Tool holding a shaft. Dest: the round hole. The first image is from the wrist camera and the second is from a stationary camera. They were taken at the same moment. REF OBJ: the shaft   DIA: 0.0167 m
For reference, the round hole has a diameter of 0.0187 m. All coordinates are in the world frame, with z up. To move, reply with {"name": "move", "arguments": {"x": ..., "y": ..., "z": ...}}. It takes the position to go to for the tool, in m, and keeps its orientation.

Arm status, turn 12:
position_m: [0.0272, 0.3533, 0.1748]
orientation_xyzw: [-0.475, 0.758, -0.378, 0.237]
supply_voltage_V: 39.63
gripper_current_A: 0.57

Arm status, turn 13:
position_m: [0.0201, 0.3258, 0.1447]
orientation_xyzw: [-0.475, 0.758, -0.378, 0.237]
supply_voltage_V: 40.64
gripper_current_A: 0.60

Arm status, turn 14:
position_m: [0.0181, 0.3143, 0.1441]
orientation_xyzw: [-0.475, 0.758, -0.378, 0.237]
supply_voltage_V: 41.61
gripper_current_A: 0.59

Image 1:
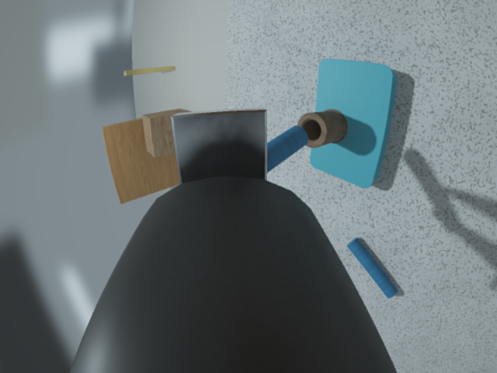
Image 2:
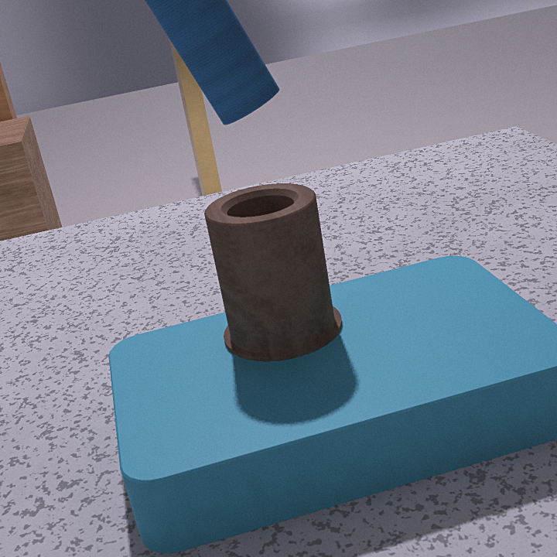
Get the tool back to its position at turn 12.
{"name": "move", "arguments": {"x": 0.0272, "y": 0.3533, "z": 0.1748}}
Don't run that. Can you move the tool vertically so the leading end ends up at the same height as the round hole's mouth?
{"name": "move", "arguments": {"x": 0.0181, "y": 0.3143, "z": 0.1163}}
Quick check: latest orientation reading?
[-0.475, 0.758, -0.378, 0.237]
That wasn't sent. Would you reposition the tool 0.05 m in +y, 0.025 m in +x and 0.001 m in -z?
{"name": "move", "arguments": {"x": 0.0431, "y": 0.3643, "z": 0.1431}}
